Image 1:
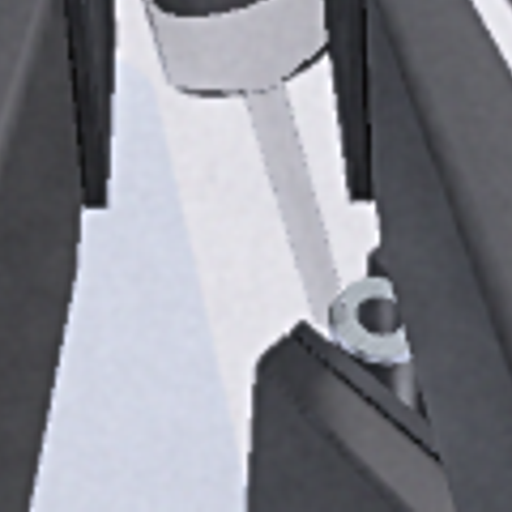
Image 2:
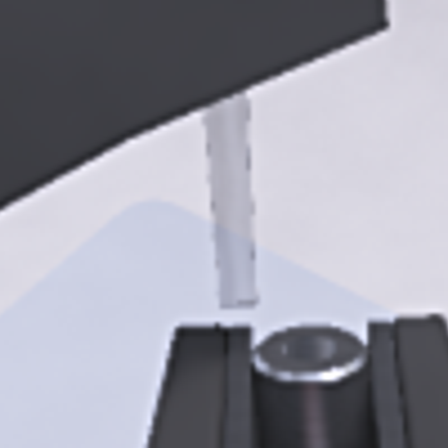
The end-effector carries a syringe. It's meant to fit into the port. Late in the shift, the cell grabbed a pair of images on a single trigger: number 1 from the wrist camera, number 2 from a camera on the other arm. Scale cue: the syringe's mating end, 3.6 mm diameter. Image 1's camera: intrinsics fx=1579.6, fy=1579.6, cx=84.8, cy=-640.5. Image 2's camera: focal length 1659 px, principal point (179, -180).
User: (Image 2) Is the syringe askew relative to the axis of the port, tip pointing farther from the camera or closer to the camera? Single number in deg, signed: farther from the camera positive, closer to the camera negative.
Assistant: -18.5

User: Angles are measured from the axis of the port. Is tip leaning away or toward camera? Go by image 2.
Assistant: toward

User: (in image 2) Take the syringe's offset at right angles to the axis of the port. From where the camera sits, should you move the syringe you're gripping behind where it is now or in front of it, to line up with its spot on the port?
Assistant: In front
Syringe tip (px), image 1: (330, 315)
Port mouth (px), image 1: (379, 315)
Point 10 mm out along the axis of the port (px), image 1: (377, 216)
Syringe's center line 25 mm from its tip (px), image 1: (244, 25)
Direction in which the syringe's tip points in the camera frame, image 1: [0.28, 0.96, 0.01]
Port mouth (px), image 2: (309, 348)
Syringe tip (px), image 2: (238, 305)
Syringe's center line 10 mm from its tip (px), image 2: (229, 169)
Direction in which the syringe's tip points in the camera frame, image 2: [0.06, 0.98, -0.18]
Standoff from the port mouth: 3 mm
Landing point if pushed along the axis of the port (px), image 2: (241, 344)
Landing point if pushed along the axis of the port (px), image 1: (331, 346)
